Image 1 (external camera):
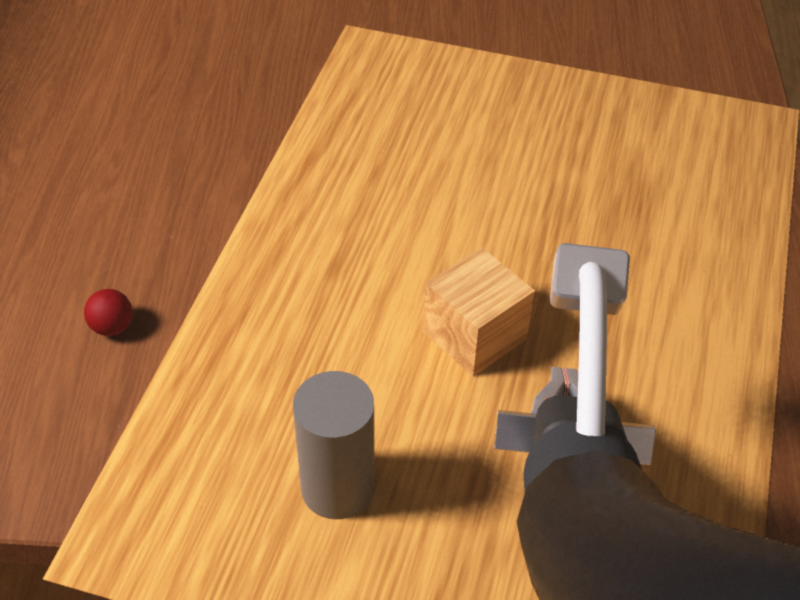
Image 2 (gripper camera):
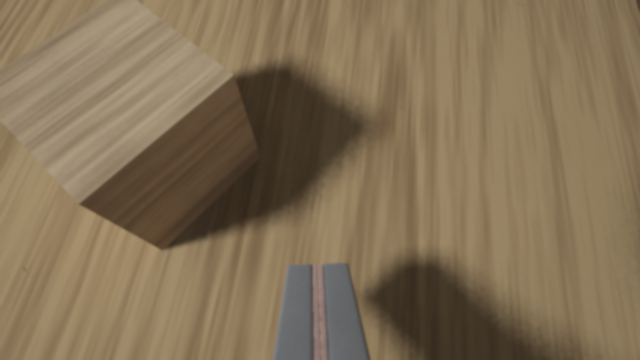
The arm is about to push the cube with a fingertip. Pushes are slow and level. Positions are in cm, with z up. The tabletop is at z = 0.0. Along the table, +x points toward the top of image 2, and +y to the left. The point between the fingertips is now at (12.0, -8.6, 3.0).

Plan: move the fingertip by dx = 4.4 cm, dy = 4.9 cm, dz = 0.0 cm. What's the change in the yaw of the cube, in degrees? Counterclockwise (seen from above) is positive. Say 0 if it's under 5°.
0

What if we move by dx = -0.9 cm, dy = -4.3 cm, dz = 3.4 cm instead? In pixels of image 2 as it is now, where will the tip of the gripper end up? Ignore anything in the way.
(551, 314)

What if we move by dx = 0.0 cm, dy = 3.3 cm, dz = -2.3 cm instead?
(219, 296)
